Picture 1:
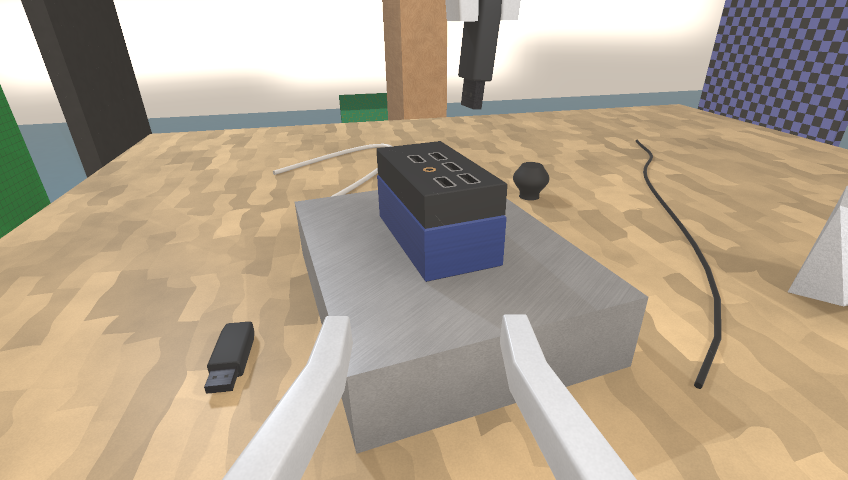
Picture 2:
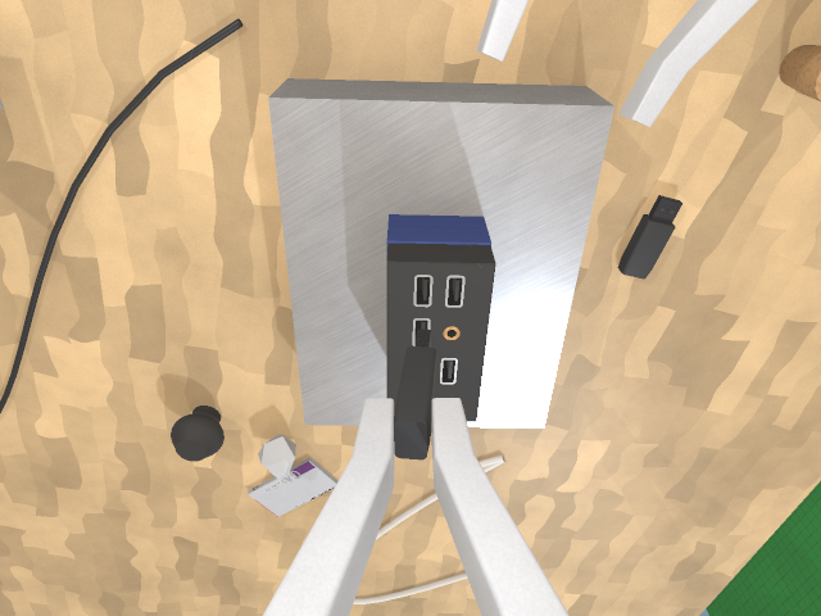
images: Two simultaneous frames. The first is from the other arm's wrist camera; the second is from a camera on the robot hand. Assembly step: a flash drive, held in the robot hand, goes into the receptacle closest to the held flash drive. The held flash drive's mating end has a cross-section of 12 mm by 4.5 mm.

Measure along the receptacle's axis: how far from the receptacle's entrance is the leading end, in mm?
33 mm
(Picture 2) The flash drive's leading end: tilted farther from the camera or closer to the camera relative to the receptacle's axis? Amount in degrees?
Farther, 0.3°
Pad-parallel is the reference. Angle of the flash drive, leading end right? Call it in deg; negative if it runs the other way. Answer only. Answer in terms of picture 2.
6.2
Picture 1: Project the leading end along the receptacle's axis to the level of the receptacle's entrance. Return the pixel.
(468, 178)
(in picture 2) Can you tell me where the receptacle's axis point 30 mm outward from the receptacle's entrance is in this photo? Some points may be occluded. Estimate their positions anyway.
(425, 335)
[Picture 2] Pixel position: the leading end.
(424, 343)
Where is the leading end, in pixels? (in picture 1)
(470, 107)
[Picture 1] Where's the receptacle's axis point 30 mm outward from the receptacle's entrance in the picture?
(470, 115)
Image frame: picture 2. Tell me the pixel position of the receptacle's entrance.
(423, 291)
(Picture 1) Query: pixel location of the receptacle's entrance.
(468, 178)
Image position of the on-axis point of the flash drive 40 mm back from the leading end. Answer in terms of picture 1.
(483, 7)
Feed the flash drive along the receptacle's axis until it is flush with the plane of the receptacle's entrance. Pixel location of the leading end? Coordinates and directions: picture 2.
(422, 292)
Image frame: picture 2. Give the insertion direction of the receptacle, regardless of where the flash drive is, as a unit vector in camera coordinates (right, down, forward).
[0.00, -0.54, 0.84]
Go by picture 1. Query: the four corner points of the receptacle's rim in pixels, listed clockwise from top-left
(458, 175), (467, 173), (479, 182), (469, 183)
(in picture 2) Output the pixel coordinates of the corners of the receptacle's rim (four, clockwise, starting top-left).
(417, 276), (430, 277), (429, 304), (416, 304)
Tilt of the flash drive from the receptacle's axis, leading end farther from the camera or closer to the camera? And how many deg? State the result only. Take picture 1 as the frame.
Closer, 2.8°
